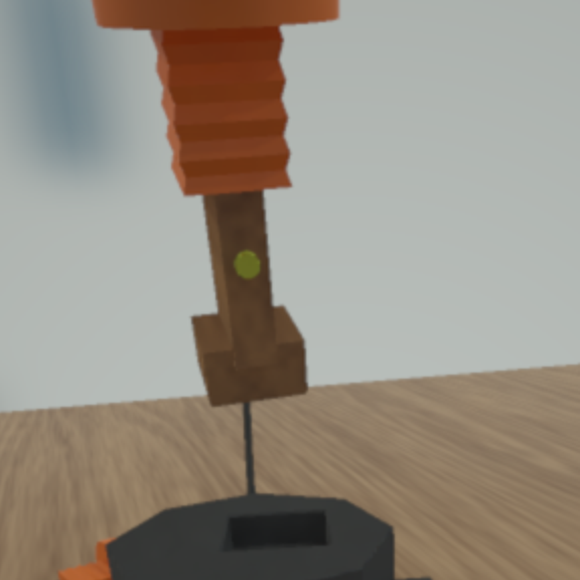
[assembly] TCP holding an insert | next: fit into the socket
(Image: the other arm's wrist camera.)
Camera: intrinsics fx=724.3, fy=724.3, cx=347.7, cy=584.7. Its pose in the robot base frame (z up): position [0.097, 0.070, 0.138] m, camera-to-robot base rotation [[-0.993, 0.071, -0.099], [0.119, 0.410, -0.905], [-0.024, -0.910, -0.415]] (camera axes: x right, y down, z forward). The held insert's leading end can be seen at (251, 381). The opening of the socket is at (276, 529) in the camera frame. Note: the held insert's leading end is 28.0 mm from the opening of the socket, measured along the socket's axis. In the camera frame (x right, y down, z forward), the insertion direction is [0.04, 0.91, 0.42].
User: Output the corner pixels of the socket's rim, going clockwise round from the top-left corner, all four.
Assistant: (229, 515), (325, 509), (330, 544), (221, 551)
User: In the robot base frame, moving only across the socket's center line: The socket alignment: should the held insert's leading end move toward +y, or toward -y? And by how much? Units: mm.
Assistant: +y, 4.9 mm
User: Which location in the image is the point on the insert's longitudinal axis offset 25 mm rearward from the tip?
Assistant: (235, 239)
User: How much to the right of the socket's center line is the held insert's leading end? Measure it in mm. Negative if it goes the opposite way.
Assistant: -2.4
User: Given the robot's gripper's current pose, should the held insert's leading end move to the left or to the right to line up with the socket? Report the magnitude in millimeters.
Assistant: Right, 2.4 mm
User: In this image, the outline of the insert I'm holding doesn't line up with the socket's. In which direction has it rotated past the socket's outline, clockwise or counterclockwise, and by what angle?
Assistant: Counterclockwise, 11°.
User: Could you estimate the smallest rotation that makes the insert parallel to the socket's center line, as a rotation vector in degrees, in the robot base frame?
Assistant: [16, -1, 0]
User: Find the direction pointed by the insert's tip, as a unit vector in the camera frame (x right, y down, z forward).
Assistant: [0.02, 0.75, 0.66]
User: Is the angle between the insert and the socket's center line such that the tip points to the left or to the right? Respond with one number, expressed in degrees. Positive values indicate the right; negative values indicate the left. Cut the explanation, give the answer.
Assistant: 1
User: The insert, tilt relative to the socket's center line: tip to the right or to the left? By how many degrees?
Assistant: Right, 1°
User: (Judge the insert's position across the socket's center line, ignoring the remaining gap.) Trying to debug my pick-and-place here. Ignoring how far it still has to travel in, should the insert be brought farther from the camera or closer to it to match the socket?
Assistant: Closer
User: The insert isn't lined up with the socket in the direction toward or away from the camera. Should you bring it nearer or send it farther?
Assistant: Nearer
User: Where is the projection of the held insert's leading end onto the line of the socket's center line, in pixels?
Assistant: (264, 384)
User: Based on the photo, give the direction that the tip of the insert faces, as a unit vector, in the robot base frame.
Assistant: [-0.03, -0.28, -0.96]
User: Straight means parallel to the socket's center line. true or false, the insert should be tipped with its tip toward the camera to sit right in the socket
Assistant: true
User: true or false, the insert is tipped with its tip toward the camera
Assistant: false
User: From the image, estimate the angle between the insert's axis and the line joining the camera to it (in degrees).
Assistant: 65°
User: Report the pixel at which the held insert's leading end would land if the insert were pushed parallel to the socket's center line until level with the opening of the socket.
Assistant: (264, 521)
